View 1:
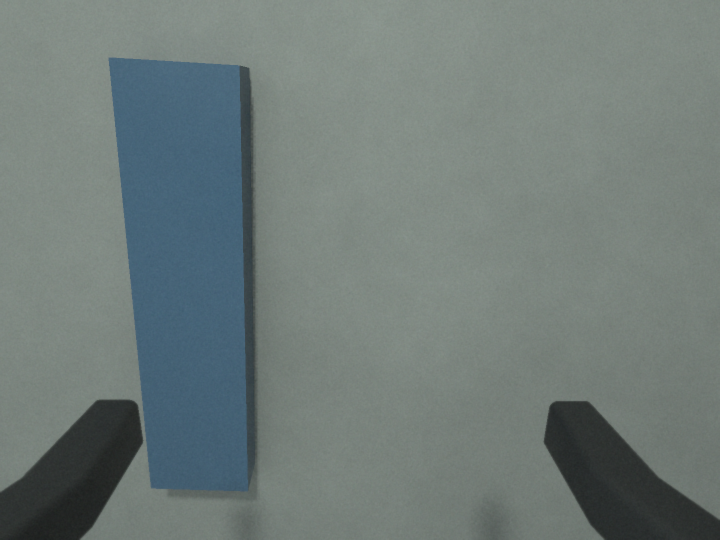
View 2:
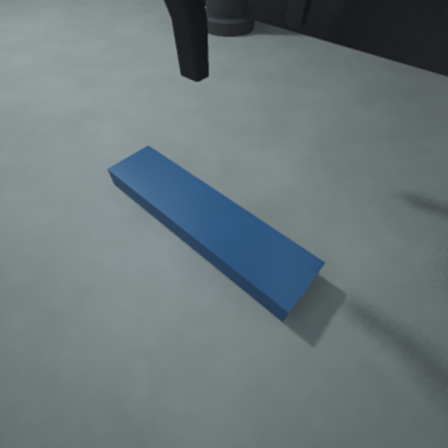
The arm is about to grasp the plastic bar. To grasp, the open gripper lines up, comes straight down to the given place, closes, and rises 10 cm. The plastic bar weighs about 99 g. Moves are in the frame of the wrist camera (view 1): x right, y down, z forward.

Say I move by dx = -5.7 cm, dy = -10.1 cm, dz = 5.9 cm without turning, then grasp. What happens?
It's held firmly, and lifts cleanly.

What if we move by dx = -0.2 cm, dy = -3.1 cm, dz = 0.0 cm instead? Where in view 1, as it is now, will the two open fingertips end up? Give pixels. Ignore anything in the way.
(129, 270) and (535, 274)

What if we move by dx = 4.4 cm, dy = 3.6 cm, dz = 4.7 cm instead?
(358, 495) and (636, 495)

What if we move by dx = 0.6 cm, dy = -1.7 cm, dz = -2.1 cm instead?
(120, 357) and (625, 359)
